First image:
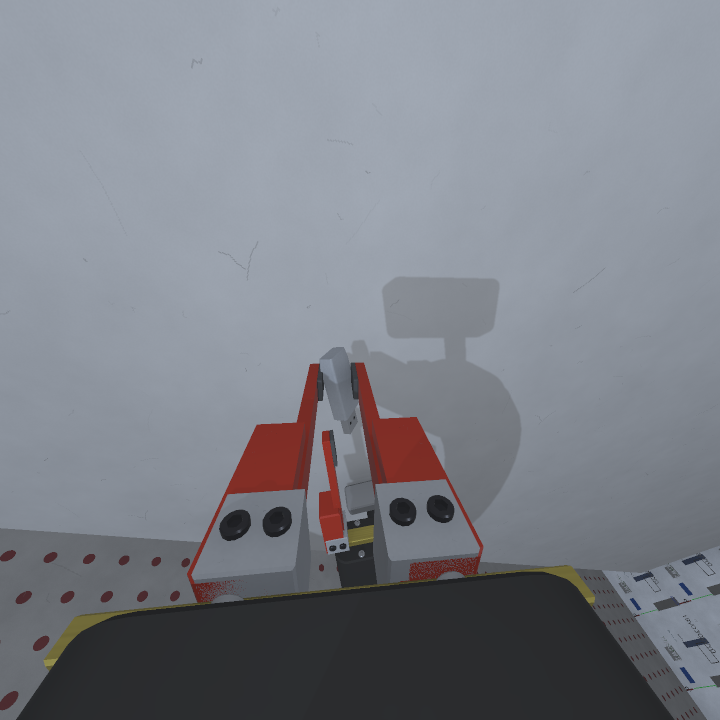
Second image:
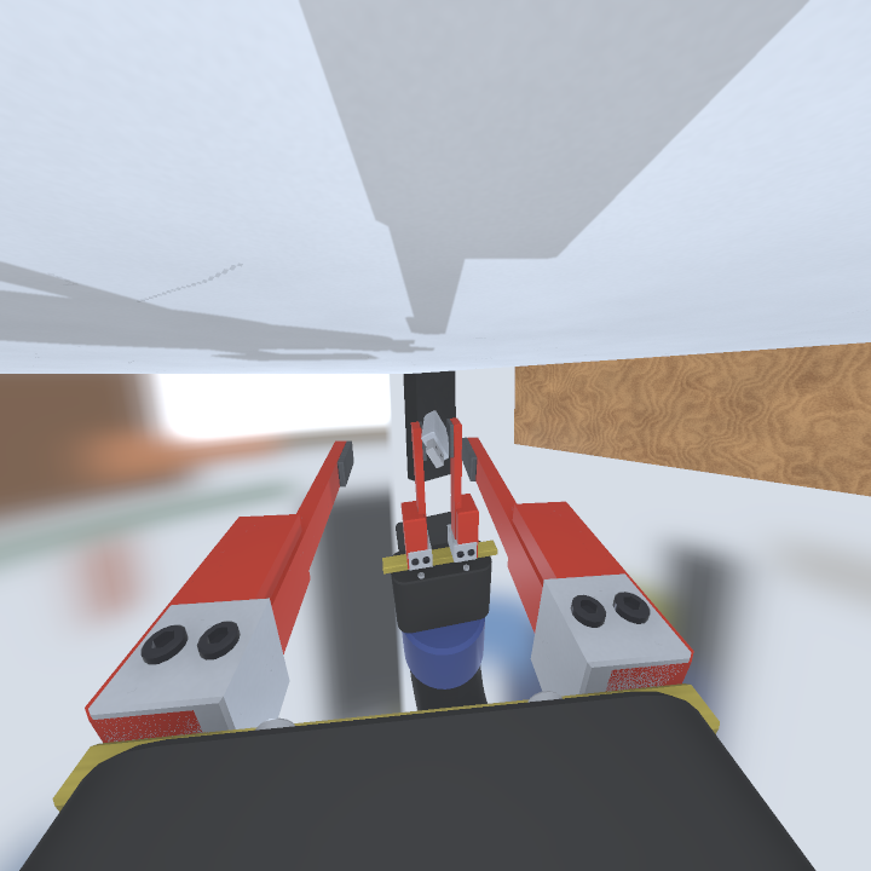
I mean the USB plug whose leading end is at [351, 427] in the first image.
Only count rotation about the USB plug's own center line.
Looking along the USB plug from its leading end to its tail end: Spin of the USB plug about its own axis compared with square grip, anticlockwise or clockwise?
Anticlockwise

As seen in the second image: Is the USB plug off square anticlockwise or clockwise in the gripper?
Anticlockwise
